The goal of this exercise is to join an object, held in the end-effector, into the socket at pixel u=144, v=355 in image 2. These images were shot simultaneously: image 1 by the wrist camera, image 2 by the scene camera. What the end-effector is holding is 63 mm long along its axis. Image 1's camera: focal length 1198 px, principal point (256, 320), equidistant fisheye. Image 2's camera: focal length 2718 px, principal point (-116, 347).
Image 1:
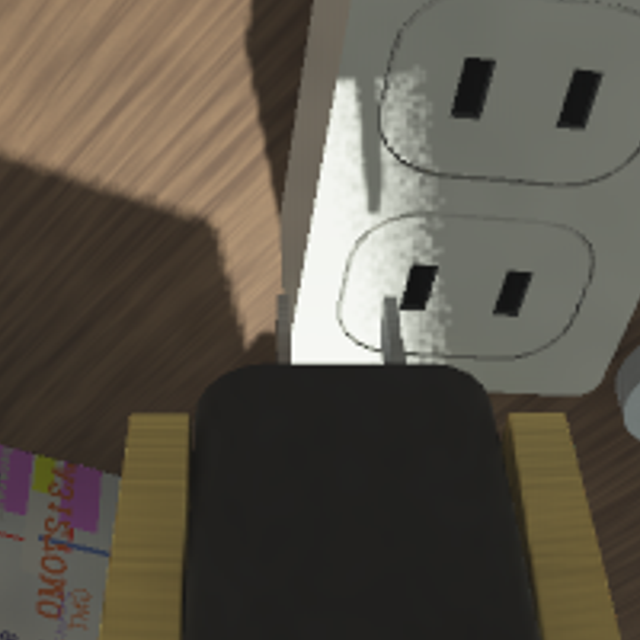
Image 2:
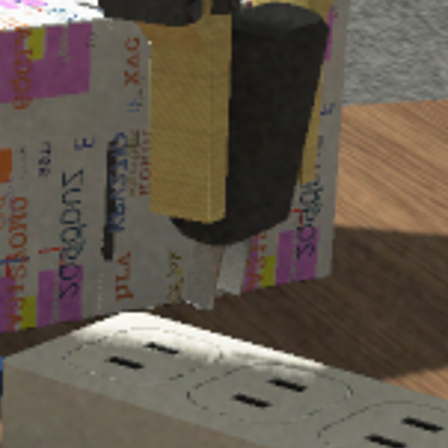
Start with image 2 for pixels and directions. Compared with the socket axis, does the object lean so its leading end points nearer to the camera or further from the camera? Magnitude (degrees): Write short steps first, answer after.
If it were straight, the object would be seen about 71° from end-on
It's seen about 68° from end-on
Its back end leans 71 - 68 = 3° nearer to the camera, so its leading end points further from the camera
So: Further, 3°
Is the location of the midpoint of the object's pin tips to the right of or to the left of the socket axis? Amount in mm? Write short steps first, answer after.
Leading end at (212, 298), socket at (144, 355)
Gap along the axis ≈ 8.9 mm
Pushed straight in, it lands at (210, 338)
Its miss has a component of 65.1 px to the right
Scale that way ≈ 4.76 px/mm
Offset = 65.1 / 4.76 = 13.7 mm
So: Right, 13.7 mm
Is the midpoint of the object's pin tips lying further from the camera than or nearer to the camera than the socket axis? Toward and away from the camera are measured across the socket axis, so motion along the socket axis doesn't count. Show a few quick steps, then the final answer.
Image 2: leading end at (212, 298), socket at (144, 355)
Image 1: leading end at (335, 314), socket at (466, 291)
Let g be the gap along the axis, d the offset away from image 2's camera, and s the offset to the right in image 2
s ≈ 13.7 mm
In image 2 it looks 12.7 mm out along the axis: 0.94 g + 0.34 d = 12.7
In image 1 it looks -15.9 mm across the axis (right is positive): -0.96 d - 0.27 s = -15.9
Solving: g = 8.9 mm, d = 12.7 mm
So: Further
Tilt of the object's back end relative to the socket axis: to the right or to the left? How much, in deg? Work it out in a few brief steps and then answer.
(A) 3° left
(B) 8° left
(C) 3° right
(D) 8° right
Leading end at (212, 298)
50 mm back along its center line: (259, 78)
If it were straight, that would be at (224, 70)
The difference has a component of 34.4 px to the right
At about 4.91 px/mm, that's 34.4 / 4.91 = 7.0 mm
Its back end leans asin(7.0 / 50) = 8° that way, so its leading end points to the left
So: D
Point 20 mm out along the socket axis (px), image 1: (488, 411)
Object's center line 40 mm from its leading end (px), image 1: (355, 572)
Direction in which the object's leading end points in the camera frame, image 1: [0.00, -0.62, 0.79]
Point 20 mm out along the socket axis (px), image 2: (148, 265)
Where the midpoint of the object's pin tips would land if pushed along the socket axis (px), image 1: (330, 262)
